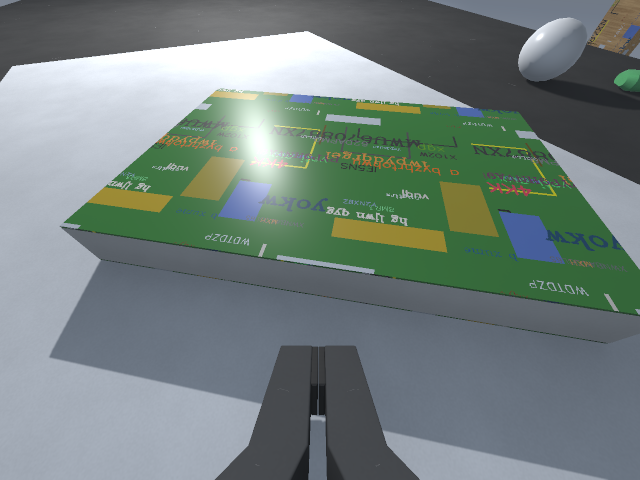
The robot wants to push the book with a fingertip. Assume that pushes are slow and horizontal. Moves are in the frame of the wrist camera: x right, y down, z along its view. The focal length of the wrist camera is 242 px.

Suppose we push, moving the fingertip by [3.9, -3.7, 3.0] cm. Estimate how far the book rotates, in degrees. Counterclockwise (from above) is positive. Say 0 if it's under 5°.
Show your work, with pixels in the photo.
The push goes from [318, 359] to [406, 243].
In the photo, it goes mostly up.
The center of mass is at [346, 172].
The push's line passes right of the center of mass.
Pushing up, right of the center of mass, turns it counterclockwise.
Answer: 14
